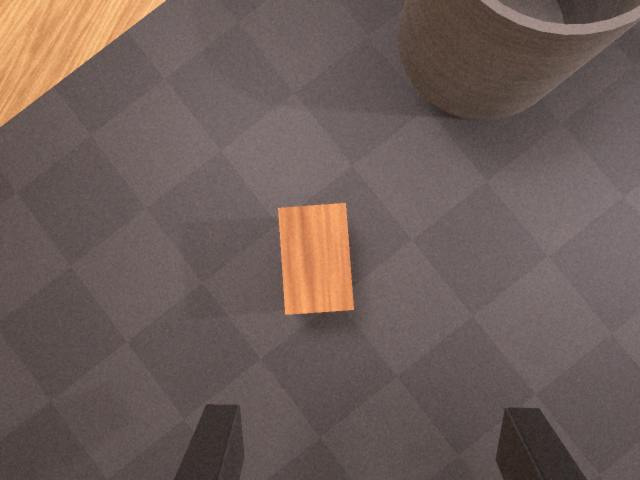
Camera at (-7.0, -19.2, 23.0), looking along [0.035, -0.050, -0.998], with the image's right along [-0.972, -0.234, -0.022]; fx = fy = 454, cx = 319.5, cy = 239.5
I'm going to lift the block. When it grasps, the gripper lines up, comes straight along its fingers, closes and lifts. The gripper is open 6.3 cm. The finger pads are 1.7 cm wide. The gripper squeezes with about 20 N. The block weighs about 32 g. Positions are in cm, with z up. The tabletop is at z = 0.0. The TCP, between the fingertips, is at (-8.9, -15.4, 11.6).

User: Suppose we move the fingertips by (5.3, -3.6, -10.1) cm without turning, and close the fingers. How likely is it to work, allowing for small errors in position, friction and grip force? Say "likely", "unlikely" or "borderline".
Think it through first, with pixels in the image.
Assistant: Open fingertips: (194, 252) and (327, 252)
Their height above the table: 1.5 cm
Way in: a finger hits the block at (326, 303).
Answer: unlikely
